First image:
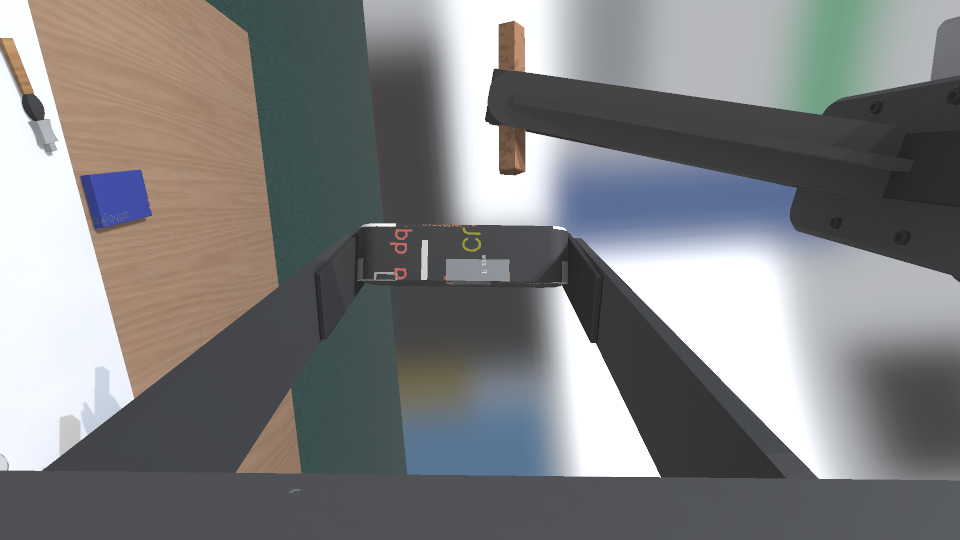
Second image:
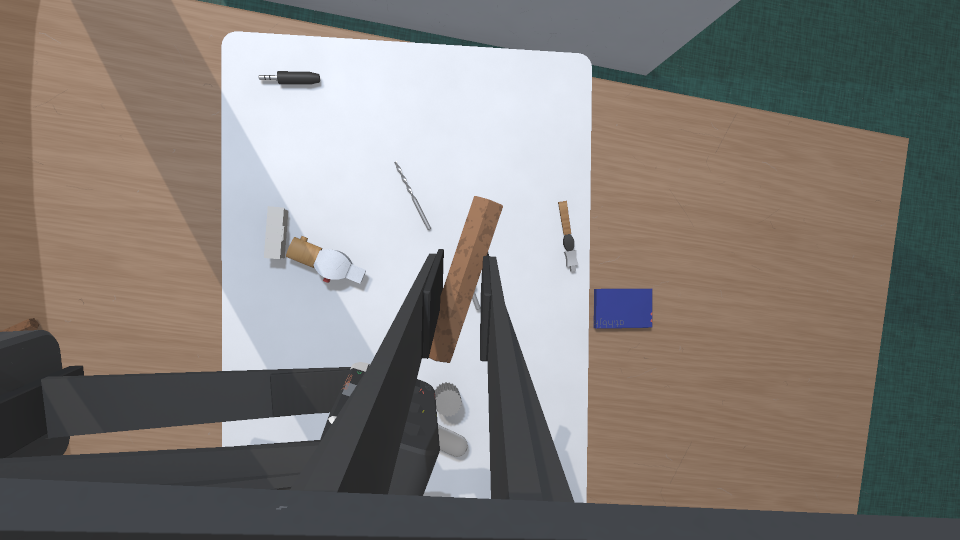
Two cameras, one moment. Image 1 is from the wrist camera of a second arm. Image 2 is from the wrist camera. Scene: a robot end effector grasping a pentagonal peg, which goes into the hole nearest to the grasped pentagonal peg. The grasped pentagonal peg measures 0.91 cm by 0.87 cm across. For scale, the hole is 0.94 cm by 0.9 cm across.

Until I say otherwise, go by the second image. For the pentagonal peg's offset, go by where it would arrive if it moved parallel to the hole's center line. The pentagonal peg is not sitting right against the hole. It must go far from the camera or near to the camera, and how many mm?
Near to the camera, by 3 mm.
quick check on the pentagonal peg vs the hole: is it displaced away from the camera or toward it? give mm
away from the camera, 3 mm
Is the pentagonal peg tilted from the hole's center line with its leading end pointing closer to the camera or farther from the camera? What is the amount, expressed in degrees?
closer, 1°
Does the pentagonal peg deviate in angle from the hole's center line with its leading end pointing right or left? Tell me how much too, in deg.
right, 2°
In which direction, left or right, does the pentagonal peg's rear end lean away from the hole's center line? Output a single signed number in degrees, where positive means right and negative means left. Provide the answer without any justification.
-2
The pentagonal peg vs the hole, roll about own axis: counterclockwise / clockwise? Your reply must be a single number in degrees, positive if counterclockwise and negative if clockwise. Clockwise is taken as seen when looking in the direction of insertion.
-6
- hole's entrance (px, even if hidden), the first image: (520, 237)
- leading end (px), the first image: (511, 172)
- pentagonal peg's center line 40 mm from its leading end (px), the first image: (510, 55)
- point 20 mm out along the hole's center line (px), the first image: (520, 178)
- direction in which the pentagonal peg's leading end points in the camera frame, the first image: [0.00, 1.00, -0.06]
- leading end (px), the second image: (435, 357)
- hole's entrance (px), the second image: (411, 428)
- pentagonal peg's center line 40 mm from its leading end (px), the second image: (478, 231)
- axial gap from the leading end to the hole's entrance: 22 mm
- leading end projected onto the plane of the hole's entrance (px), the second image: (411, 424)
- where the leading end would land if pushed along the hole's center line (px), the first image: (510, 237)
